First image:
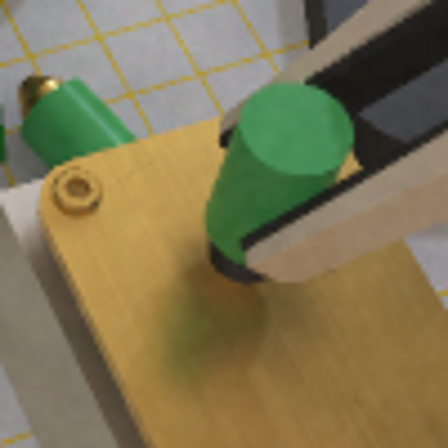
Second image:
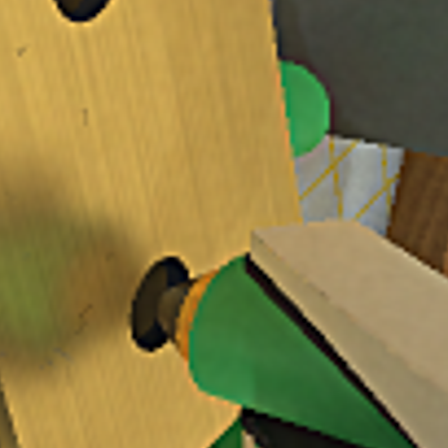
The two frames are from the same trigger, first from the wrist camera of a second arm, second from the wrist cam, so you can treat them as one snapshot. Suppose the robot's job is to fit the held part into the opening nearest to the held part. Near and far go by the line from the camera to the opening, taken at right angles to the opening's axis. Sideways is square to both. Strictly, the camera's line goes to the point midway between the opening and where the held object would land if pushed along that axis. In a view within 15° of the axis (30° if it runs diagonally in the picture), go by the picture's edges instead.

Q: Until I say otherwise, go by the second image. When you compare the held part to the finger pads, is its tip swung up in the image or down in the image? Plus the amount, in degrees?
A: 0 degrees
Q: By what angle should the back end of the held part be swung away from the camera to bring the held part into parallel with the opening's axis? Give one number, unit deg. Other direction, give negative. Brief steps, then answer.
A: If it were straight, the held part would be seen about 59° from end-on
It's seen about 59° from end-on
Its back end leans 59 - 59 = 0°
Final answer: 0
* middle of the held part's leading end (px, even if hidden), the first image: [244, 249]
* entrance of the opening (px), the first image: [242, 252]
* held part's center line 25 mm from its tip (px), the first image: [291, 139]
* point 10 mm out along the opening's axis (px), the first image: [260, 212]
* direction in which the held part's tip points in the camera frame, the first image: [-0.05, 0.50, 0.86]
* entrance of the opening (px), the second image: [160, 304]
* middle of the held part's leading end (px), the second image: [169, 307]
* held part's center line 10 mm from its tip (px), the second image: [268, 335]
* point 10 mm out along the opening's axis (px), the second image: [258, 332]
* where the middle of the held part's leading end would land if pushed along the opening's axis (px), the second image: [160, 304]
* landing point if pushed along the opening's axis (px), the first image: [242, 252]
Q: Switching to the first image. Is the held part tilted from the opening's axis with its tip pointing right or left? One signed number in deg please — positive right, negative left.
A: 0
